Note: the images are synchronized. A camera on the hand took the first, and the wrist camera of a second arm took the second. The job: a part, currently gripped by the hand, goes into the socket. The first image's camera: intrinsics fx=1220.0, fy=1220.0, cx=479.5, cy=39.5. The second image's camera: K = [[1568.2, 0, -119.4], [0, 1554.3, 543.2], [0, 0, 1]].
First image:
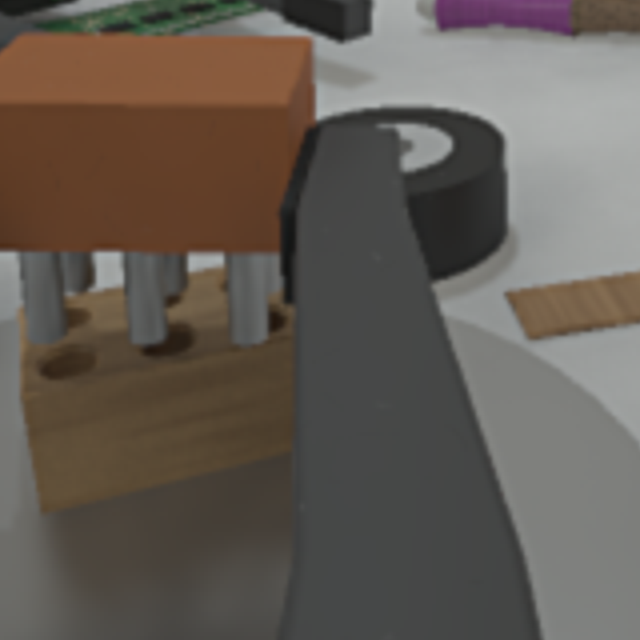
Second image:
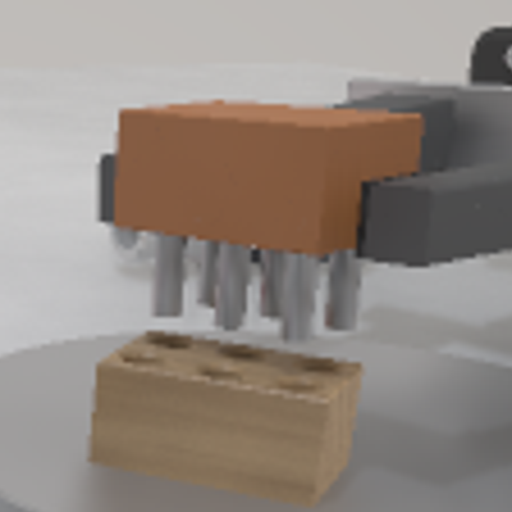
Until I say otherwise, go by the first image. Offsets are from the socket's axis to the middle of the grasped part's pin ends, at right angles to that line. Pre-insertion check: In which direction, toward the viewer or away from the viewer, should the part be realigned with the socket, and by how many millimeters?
Away from the viewer, 7.3 mm
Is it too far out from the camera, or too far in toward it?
Too far in toward the camera, 7.3 mm.
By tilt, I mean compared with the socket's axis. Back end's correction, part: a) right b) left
b
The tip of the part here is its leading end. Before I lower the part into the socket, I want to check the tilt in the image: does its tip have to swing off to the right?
Yes
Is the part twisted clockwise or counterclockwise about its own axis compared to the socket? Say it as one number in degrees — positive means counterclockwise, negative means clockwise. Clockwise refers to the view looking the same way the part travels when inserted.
-19
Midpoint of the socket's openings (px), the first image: (161, 317)
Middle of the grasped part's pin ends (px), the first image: (160, 309)
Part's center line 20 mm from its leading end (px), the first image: (150, 161)
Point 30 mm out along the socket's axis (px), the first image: (132, 103)
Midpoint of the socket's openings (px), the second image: (232, 362)
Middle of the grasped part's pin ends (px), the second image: (251, 321)
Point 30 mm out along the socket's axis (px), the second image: (257, 167)
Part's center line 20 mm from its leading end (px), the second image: (261, 193)
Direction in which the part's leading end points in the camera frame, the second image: [0.01, 0.94, 0.35]
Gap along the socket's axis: 5.1 mm
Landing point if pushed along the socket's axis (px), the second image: (247, 352)
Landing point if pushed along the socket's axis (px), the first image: (164, 345)
